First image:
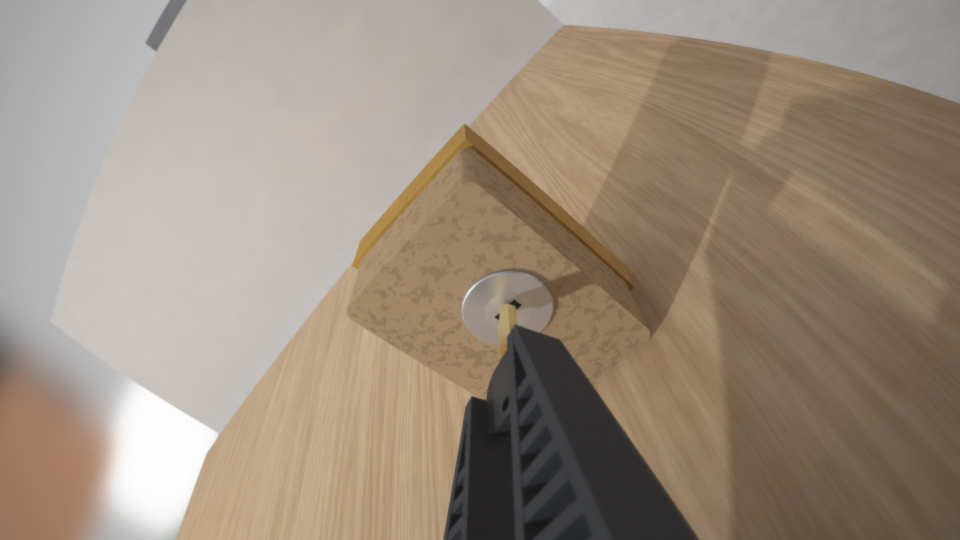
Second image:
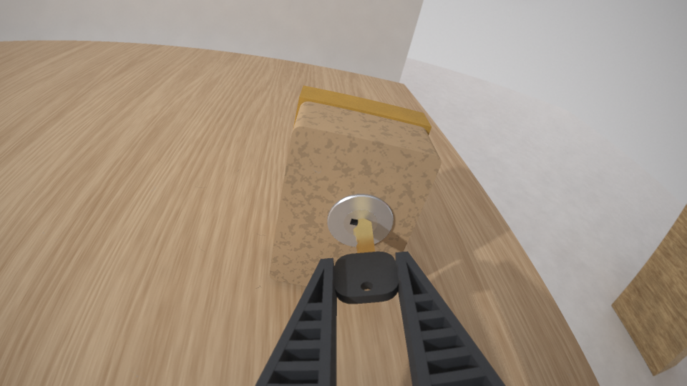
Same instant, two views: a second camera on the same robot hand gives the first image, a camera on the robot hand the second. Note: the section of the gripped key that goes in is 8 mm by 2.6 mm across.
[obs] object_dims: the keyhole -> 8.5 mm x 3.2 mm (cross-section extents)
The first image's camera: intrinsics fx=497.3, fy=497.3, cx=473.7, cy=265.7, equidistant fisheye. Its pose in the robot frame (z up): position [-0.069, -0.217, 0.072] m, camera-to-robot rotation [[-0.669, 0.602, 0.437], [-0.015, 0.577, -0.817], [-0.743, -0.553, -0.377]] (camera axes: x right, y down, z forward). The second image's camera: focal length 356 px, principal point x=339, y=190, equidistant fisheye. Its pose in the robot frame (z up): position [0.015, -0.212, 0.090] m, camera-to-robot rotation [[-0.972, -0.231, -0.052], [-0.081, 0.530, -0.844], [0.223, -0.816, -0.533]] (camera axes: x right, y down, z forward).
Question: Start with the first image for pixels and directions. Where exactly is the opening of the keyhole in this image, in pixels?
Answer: x=508, y=311

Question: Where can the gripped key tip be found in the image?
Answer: x=504, y=309

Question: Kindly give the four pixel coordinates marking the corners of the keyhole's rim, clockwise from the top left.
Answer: x=494, y=317, x=514, y=299, x=521, y=305, x=501, y=322

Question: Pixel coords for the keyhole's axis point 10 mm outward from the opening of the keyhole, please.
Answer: x=511, y=332

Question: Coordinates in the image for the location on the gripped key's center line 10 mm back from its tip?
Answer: x=506, y=330

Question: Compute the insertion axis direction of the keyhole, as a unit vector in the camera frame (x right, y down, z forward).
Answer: [-0.04, -0.53, 0.85]

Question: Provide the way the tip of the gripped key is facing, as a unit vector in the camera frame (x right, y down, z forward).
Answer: [0.00, -0.51, 0.86]

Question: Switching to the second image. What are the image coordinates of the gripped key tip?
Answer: x=361, y=221

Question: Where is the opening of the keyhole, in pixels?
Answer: x=360, y=223

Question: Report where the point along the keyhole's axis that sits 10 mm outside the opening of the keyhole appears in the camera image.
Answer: x=361, y=239

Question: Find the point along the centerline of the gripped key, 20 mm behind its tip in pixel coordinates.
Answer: x=364, y=252

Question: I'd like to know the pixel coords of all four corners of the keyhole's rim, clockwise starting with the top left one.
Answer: x=351, y=218, x=371, y=222, x=369, y=227, x=349, y=224

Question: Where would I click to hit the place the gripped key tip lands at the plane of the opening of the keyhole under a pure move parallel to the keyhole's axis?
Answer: x=361, y=220

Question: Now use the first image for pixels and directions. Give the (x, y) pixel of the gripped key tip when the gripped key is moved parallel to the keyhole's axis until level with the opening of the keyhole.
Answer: x=504, y=308

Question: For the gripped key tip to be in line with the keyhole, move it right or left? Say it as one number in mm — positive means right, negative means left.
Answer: 0.8

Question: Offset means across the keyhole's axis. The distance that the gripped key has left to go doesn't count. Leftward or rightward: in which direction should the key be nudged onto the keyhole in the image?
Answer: Rightward

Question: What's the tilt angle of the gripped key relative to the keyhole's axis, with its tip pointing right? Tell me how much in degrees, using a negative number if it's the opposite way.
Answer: 2

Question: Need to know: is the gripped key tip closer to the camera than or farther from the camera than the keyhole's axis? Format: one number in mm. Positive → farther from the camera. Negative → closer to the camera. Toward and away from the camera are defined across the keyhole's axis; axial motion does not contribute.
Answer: -1.0

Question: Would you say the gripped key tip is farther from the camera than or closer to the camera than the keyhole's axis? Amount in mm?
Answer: 1.0 mm closer

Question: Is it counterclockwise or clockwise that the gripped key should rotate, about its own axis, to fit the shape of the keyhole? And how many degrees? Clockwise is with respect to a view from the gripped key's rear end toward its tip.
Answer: 19° clockwise
